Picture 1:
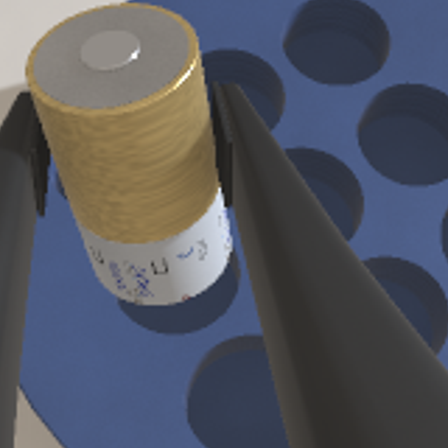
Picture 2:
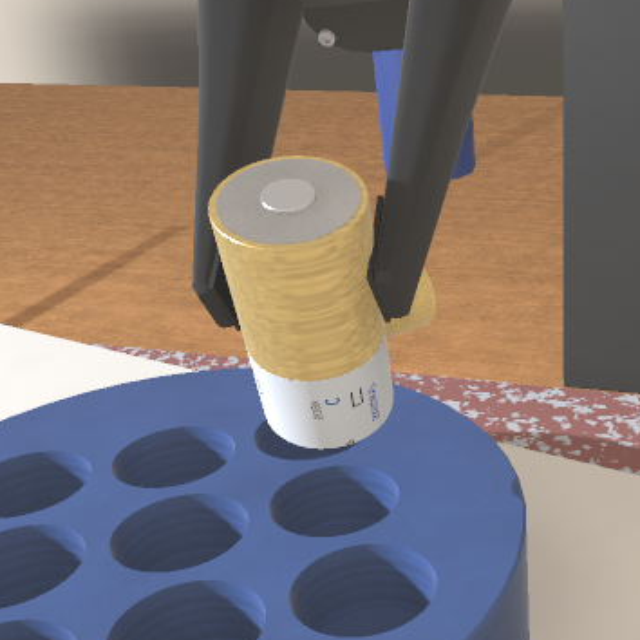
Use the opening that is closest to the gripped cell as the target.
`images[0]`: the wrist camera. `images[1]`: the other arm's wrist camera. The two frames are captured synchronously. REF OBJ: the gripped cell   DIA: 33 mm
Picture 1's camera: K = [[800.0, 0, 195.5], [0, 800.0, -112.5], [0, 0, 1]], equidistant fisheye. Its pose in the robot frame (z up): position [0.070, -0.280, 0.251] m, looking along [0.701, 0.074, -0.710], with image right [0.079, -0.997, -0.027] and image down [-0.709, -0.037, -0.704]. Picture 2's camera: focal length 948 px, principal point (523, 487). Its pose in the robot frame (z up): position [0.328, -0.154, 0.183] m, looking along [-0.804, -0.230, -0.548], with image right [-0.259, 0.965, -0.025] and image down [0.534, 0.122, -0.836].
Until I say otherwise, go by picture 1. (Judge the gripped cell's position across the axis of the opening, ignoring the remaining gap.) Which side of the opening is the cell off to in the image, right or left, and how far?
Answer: Left, 2.2 mm

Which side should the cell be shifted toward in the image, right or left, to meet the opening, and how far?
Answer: Right, 2.2 mm

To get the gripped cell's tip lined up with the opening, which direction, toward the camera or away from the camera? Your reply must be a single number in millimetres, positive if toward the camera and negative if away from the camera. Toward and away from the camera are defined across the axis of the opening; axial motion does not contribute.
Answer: -2.5

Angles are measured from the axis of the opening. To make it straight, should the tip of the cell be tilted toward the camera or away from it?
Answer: The tip should be tilted 18° away from the camera.

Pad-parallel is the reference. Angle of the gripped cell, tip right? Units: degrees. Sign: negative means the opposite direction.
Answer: +8
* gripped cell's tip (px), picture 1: (161, 249)
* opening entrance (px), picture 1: (174, 272)
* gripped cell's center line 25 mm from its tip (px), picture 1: (142, 180)
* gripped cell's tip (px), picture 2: (329, 401)
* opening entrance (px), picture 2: (334, 499)
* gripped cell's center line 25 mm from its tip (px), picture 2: (315, 329)
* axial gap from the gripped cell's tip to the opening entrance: 28.7 mm
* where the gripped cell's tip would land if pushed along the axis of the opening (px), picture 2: (344, 493)
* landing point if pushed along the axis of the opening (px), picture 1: (168, 282)
